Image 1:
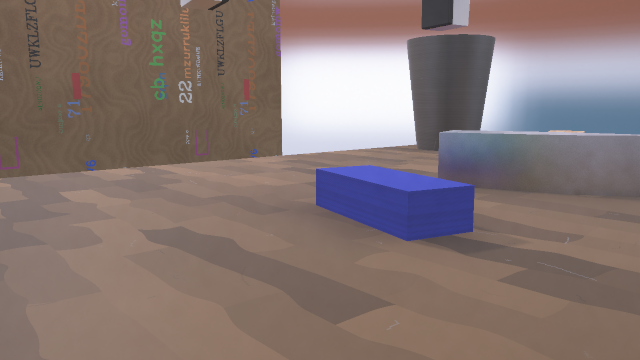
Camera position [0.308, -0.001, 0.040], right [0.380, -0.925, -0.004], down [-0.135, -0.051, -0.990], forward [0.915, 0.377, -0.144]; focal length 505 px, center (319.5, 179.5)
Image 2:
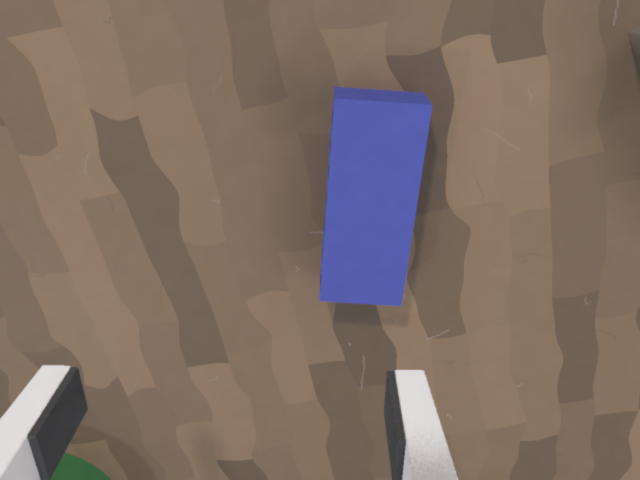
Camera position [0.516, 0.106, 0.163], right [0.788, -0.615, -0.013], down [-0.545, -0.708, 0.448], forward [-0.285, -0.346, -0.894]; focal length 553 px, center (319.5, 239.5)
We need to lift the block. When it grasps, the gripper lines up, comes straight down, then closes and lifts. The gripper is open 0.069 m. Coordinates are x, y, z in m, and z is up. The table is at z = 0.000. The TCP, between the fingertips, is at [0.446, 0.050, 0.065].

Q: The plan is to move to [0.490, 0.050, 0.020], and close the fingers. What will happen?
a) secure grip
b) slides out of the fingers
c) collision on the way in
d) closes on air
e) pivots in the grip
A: d

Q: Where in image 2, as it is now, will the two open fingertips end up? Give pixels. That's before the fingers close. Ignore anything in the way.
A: [250, 200] and [498, 202]

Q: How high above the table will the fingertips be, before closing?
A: 0.020 m
